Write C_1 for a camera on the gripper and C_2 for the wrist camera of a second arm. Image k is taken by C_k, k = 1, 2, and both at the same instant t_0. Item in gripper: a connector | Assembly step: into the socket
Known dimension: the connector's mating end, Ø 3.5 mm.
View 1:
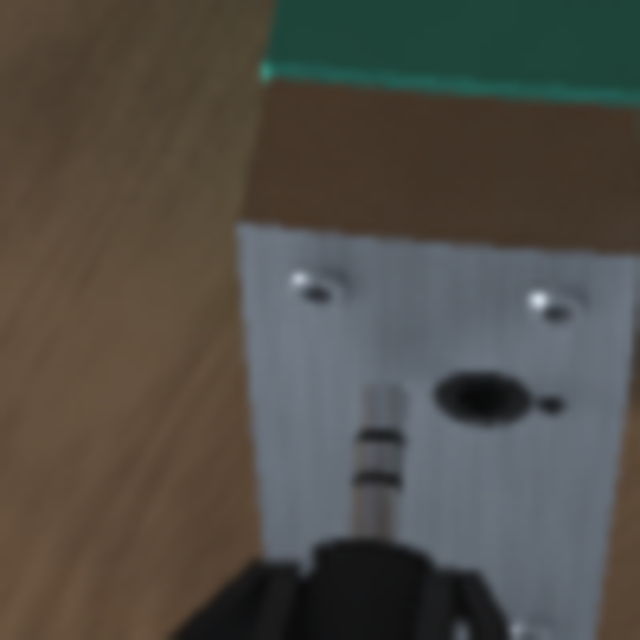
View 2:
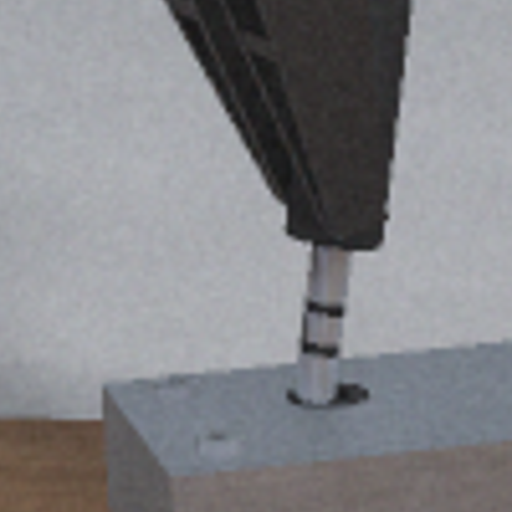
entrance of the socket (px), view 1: [483, 399]
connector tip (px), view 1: [386, 387]
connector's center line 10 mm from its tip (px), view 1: [376, 508]
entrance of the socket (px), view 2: [327, 395]
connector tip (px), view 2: [313, 399]
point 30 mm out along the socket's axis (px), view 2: [309, 58]
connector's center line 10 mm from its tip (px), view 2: [327, 284]
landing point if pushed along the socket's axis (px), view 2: [314, 422]
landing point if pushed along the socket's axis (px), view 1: [388, 367]
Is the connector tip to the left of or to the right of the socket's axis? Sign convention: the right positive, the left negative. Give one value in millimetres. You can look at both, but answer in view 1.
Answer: -7.1
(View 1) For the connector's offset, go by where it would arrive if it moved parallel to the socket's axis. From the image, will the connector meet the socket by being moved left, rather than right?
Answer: No
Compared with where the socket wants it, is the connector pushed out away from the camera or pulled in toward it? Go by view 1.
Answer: Pulled in
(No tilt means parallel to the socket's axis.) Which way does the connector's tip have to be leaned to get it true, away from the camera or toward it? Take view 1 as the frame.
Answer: Away
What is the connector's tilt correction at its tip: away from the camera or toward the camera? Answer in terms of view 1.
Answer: The tip needs 11° away from the camera.
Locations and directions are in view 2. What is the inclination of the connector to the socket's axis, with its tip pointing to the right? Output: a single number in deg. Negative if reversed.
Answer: -10
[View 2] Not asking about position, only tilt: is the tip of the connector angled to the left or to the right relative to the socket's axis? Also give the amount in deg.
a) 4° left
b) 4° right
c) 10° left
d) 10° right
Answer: c
